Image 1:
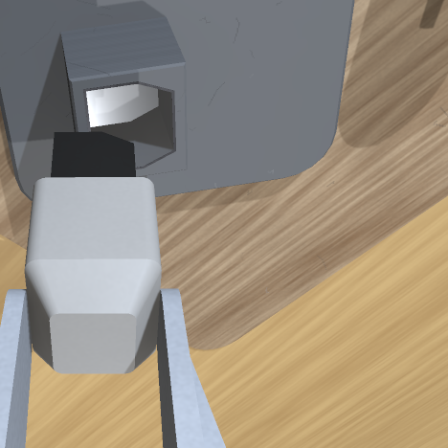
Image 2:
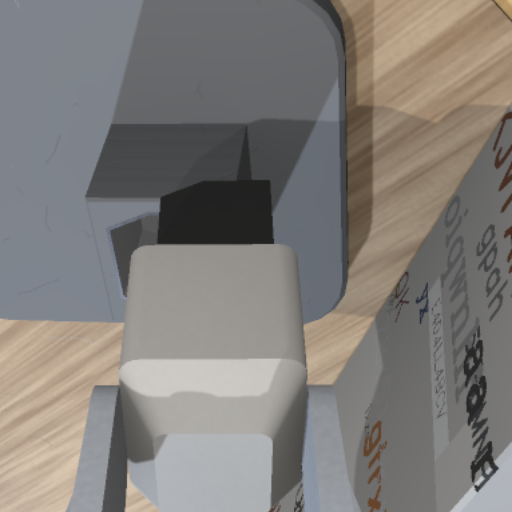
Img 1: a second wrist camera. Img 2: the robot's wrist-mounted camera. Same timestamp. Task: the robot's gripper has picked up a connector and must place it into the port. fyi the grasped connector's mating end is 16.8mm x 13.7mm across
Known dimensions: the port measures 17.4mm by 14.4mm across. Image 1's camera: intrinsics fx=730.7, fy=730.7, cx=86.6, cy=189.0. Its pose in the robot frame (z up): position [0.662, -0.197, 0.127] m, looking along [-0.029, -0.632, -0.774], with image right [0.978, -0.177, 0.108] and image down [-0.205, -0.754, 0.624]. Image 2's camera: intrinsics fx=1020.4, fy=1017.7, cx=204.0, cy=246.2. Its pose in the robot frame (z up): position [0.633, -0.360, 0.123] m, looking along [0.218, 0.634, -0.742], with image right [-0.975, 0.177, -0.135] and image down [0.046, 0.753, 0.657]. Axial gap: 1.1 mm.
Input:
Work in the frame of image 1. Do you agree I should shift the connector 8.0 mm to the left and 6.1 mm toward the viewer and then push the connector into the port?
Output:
No. That move goes the wrong way. Tilt the connector's tail end 7° to the right, pivoting on its tip. Roll it 5° anticlockwise, as seen from its tail end. Move the connector 8.0 mm to the right and 6.1 mm toward the viewer. Then slide it straight in.
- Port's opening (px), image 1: [132, 128]
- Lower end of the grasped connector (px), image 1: [94, 169]
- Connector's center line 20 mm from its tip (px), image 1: [94, 248]
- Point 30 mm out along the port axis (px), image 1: [164, 245]
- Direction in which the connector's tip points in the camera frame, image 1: [0.01, -0.65, 0.76]
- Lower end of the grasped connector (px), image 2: [215, 231]
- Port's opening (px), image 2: [168, 264]
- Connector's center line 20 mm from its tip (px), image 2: [214, 342]
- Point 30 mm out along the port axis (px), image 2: [125, 440]
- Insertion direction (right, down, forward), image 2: [0.13, -0.66, 0.74]
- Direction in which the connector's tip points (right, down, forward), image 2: [0.01, -0.65, 0.76]
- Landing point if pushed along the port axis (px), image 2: [216, 226]
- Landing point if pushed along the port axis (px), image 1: [94, 165]

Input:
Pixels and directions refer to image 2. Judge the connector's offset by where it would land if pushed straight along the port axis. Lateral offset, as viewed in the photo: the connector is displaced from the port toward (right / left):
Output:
Right

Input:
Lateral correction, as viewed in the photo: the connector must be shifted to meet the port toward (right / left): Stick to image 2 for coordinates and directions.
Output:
Left
